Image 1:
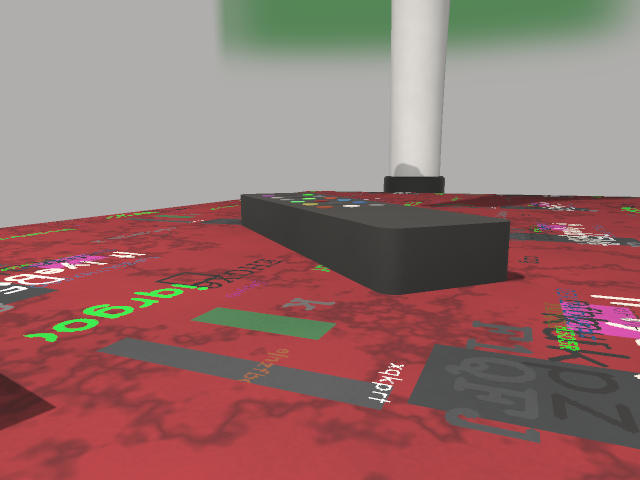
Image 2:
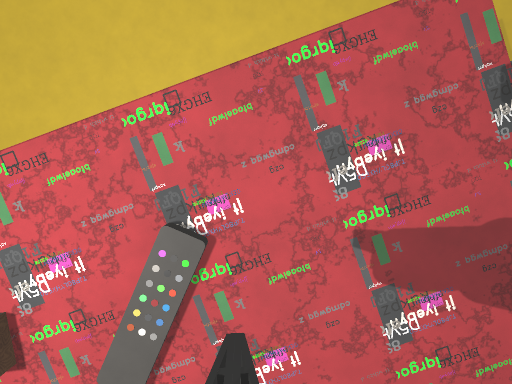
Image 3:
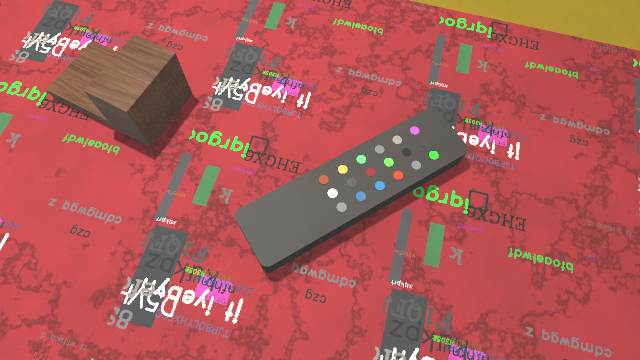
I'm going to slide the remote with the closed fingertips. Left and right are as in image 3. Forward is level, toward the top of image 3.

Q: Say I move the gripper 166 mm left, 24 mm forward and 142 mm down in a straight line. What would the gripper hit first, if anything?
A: Nothing
